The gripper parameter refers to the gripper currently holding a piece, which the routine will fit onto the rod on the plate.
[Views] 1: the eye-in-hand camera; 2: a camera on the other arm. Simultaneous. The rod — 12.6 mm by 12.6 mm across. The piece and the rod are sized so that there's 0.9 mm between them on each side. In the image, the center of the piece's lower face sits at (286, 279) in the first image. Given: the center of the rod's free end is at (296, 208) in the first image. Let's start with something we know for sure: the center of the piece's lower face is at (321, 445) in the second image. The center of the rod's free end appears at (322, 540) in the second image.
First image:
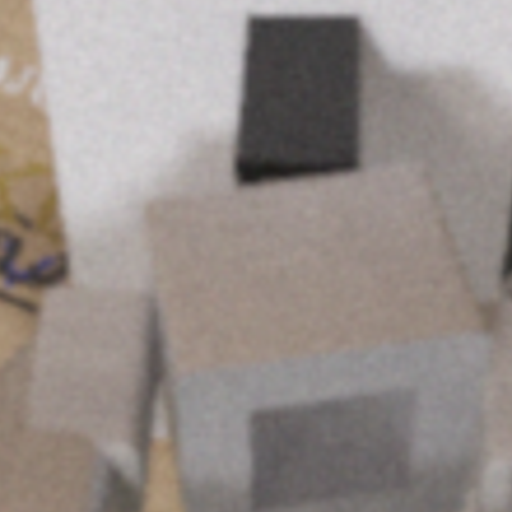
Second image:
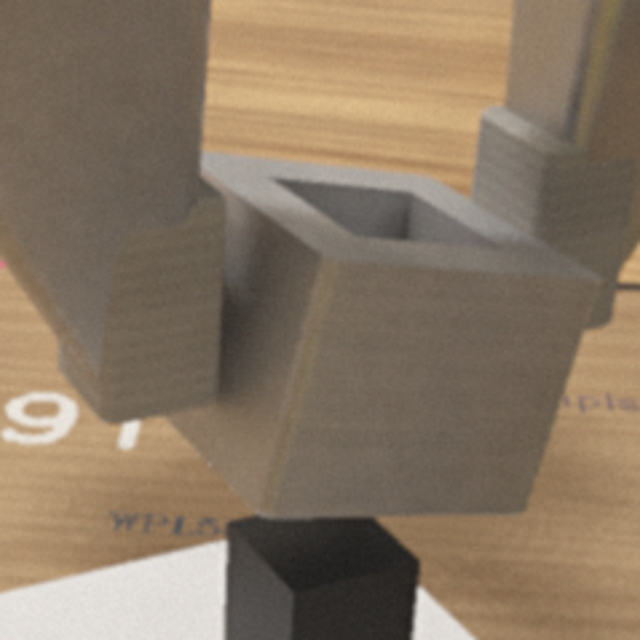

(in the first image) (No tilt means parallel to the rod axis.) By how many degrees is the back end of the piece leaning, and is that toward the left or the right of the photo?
13°, toward the right.
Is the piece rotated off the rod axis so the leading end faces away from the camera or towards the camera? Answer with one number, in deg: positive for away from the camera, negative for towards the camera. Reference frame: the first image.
1
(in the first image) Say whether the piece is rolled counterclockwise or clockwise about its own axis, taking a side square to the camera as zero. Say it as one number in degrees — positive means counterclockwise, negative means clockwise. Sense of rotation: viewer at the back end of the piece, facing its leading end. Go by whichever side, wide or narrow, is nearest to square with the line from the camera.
-11
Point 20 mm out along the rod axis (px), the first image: (290, 359)
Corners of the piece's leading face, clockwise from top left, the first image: (142, 197), (427, 161), (410, 349), (158, 385)
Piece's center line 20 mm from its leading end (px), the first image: (329, 442)
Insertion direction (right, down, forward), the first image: [0.05, -0.71, 0.71]
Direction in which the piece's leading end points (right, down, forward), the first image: [-0.17, -0.69, 0.70]
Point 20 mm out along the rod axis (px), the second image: (335, 335)
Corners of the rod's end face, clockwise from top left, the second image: (227, 521), (348, 493), (421, 560), (293, 593)
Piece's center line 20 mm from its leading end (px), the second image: (381, 224)
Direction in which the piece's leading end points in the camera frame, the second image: [-0.23, 0.91, 0.35]
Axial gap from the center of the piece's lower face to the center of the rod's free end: 10 mm
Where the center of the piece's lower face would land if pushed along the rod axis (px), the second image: (315, 543)
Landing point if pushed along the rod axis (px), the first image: (289, 208)
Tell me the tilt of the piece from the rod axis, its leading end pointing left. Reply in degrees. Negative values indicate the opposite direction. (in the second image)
11
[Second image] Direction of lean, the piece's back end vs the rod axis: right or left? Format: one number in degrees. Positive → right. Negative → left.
11
